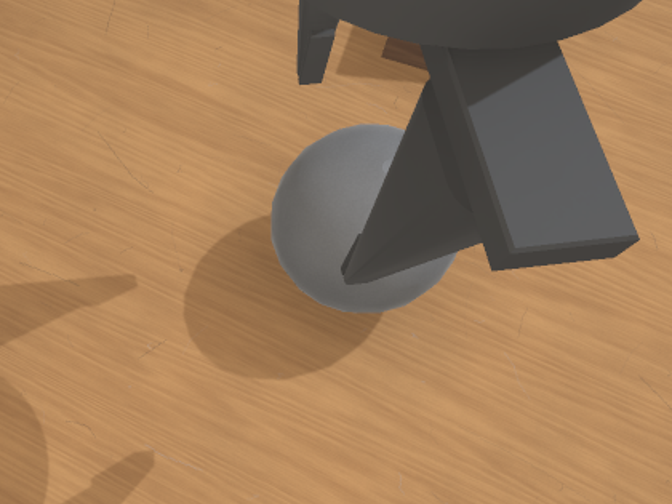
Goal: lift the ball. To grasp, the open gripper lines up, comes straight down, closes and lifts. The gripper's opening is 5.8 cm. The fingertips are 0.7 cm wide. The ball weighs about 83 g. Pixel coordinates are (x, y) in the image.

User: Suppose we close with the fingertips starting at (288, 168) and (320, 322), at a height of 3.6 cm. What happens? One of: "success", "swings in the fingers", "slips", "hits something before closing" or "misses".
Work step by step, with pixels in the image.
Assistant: Way in: a finger hits the ball at (299, 155).
Answer: hits something before closing
